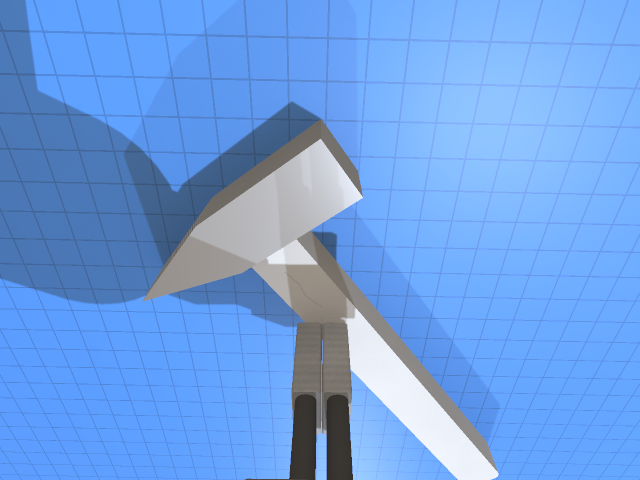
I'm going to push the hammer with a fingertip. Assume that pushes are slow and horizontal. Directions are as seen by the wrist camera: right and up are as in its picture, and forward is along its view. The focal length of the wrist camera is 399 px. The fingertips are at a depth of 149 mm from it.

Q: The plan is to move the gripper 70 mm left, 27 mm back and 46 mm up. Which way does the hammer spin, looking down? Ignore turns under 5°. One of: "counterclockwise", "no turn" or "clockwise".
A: clockwise
